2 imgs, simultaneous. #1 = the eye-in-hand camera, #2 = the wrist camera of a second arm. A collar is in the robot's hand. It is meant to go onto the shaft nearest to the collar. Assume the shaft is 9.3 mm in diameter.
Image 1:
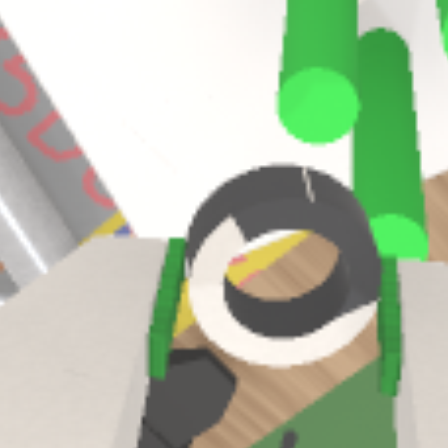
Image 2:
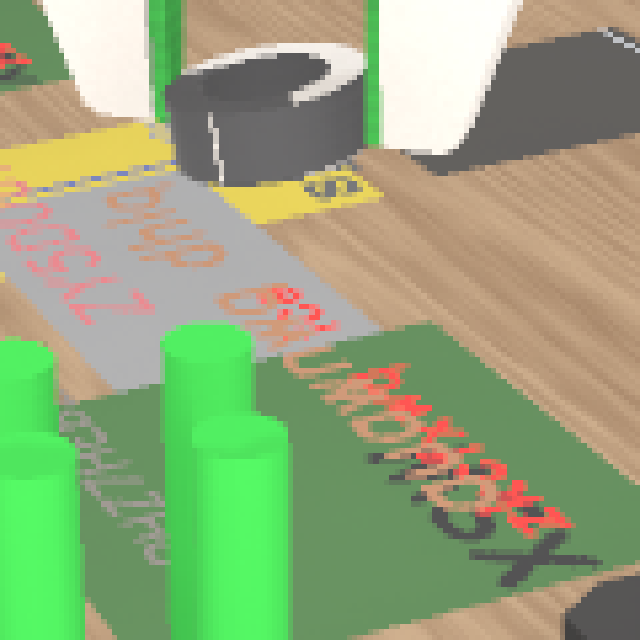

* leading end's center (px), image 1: [279, 247]
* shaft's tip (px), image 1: [317, 106]
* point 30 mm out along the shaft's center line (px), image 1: [312, 240]
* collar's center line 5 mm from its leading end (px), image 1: [284, 275]
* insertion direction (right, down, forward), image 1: [-0.01, -0.56, 0.83]
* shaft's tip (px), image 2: [239, 435]
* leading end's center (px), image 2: [275, 149]
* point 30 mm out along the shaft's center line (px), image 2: [236, 141]
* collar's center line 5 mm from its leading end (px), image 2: [267, 96]
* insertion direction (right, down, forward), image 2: [0.07, 0.86, 0.50]
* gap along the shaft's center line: 29.0 mm
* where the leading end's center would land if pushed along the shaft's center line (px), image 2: [276, 432]
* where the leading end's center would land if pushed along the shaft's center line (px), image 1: [289, 118]
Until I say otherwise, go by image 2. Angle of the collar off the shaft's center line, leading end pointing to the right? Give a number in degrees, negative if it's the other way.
+8
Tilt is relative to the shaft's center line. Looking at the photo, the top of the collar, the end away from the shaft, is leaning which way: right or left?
left
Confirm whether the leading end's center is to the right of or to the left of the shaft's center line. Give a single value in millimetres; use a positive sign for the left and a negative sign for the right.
-3.5
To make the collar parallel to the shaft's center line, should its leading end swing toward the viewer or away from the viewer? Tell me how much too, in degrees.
3° away
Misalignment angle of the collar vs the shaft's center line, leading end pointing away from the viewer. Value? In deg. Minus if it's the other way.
-3
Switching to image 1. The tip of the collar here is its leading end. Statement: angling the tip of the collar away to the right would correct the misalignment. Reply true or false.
true
